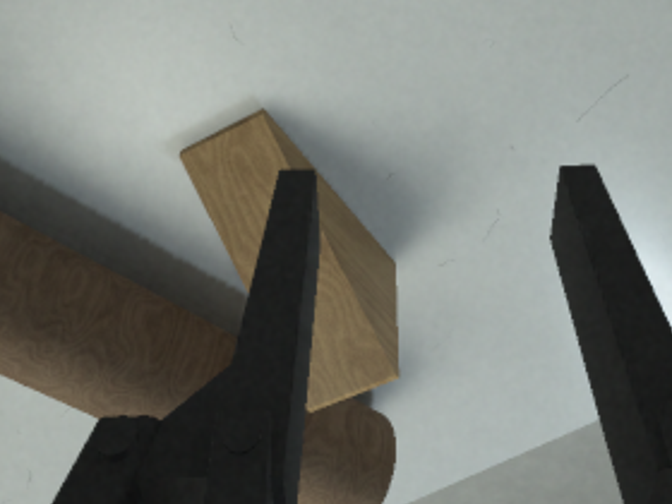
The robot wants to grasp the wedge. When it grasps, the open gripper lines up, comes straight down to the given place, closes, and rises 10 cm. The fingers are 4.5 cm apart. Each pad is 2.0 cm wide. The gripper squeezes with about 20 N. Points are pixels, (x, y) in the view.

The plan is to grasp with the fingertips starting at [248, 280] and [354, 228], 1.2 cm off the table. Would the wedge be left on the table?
No
